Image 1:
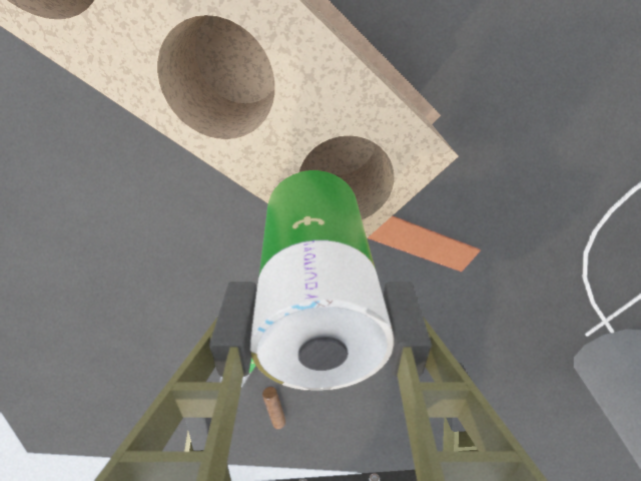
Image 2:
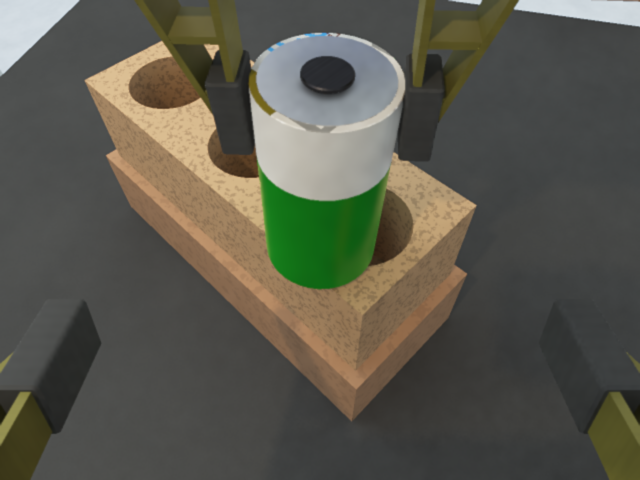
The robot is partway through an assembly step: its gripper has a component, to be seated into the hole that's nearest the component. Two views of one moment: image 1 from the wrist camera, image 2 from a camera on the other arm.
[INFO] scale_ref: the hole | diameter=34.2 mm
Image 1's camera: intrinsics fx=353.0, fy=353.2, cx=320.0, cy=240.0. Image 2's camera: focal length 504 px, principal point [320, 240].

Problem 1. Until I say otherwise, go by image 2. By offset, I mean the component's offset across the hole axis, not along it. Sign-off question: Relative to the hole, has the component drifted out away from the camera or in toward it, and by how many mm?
In toward the camera, 10.2 mm
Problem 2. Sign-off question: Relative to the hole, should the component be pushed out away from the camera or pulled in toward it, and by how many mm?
Out away from the camera, 10.2 mm
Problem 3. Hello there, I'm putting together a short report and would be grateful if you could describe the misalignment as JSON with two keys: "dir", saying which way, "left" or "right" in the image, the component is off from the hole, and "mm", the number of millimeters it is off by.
{"dir": "left", "mm": 12.2}
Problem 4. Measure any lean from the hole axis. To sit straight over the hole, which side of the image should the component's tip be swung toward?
Right
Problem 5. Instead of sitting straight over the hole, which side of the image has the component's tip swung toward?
Left
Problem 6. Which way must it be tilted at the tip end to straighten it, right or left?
right
